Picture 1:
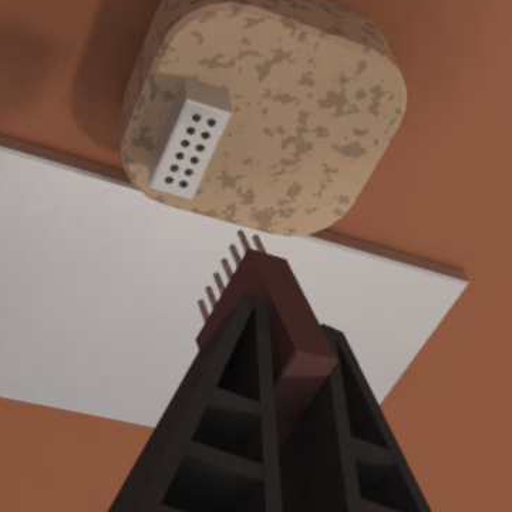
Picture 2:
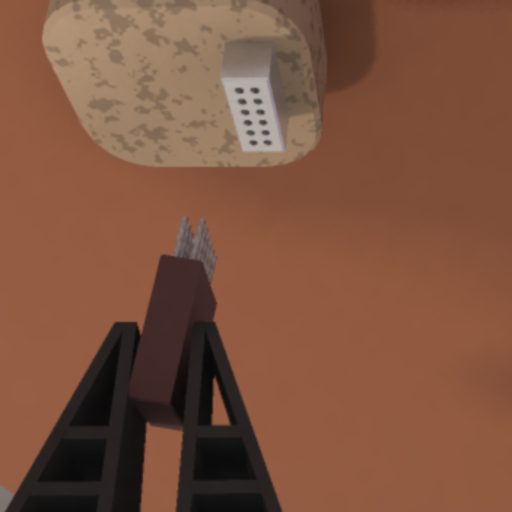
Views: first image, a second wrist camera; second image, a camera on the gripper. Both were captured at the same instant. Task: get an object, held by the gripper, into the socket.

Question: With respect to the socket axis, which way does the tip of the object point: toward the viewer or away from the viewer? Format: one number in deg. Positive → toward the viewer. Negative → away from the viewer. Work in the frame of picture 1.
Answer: -3.5
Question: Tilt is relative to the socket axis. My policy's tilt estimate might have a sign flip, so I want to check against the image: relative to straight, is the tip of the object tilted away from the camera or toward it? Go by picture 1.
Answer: The tip is tilted away from the camera.
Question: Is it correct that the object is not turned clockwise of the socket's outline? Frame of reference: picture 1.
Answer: No
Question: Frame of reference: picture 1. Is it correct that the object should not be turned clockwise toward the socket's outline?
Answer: Yes
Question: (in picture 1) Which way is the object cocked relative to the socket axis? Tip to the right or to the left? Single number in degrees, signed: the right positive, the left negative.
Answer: -9.6
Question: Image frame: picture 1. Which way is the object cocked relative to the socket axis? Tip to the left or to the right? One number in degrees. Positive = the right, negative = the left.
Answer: -9.6
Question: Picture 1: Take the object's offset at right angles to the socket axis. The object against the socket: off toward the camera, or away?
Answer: away
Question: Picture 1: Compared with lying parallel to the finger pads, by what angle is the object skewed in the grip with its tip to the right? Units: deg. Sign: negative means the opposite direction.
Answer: -10.7
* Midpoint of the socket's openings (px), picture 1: (189, 152)
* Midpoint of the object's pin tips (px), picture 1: (227, 270)
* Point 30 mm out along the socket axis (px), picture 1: (200, 272)
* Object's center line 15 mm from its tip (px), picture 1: (255, 335)
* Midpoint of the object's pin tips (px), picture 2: (200, 237)
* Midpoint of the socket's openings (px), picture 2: (254, 118)
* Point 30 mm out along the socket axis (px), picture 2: (234, 275)
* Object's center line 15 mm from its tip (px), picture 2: (179, 329)
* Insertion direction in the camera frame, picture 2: [0.06, -0.91, 0.40]
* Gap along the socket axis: 2.5 cm
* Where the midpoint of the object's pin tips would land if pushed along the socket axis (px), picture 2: (218, 109)
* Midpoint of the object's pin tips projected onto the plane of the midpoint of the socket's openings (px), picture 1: (215, 172)
